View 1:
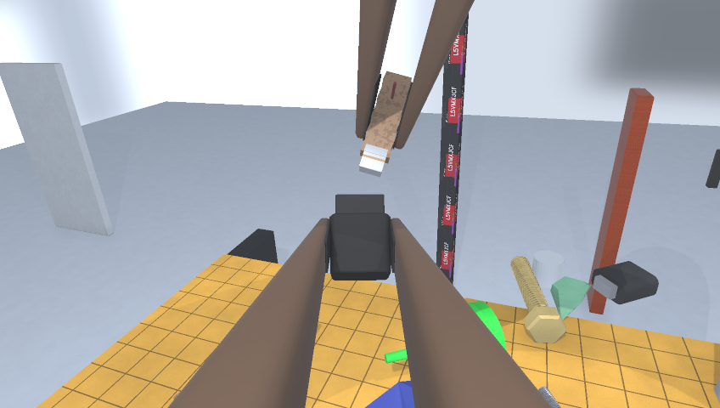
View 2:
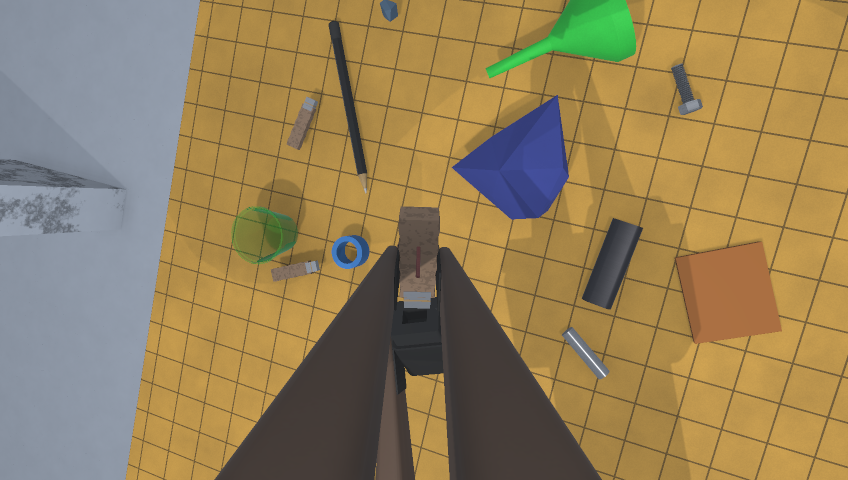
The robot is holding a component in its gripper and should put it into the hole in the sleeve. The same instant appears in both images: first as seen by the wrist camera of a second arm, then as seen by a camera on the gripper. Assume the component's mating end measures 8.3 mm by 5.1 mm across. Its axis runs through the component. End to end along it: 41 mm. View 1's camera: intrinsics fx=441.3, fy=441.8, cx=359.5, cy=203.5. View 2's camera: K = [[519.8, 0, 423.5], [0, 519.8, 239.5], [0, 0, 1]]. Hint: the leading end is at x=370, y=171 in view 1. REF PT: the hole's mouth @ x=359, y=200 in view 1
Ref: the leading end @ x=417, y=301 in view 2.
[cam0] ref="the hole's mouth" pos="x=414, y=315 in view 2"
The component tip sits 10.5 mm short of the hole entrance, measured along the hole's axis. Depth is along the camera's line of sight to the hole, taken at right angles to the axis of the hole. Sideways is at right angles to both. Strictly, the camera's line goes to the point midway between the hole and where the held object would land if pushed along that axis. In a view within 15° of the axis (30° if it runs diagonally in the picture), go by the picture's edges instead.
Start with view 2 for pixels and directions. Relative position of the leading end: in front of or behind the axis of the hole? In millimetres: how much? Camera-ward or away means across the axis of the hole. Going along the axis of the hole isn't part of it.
In front, 3.3 mm

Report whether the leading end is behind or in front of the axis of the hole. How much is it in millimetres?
In front, 3.3 mm

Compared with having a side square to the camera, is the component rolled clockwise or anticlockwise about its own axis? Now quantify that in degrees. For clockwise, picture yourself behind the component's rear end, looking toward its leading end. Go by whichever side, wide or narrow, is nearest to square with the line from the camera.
0.0 degrees

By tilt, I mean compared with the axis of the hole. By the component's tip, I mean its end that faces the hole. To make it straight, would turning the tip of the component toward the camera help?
Yes

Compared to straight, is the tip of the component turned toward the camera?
No

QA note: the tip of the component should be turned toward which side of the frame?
Right

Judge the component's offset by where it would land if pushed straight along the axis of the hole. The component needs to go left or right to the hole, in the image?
Left

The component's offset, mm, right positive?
2.8 mm
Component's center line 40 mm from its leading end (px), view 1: x=397, y=80
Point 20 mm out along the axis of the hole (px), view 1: x=358, y=150
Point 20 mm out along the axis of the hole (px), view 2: x=397, y=281
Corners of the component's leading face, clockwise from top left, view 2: x=405, y=295, x=429, y=295, x=429, y=308, x=404, y=307
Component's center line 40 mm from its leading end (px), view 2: x=419, y=216
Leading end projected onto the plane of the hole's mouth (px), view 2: x=425, y=319
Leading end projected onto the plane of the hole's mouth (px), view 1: x=370, y=199
